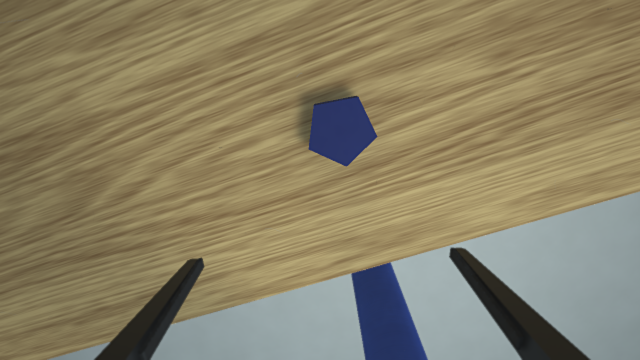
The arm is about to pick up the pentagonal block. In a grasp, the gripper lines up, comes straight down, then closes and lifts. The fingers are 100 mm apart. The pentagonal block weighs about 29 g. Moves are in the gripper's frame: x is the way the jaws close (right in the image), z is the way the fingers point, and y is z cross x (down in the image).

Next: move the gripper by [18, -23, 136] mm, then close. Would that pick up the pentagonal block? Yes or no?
No

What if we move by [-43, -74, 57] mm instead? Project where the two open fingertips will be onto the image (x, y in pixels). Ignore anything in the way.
[133, 73] and [331, 64]

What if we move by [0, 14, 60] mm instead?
[244, 219] and [404, 212]

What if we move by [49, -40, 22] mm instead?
[318, 147] and [552, 136]
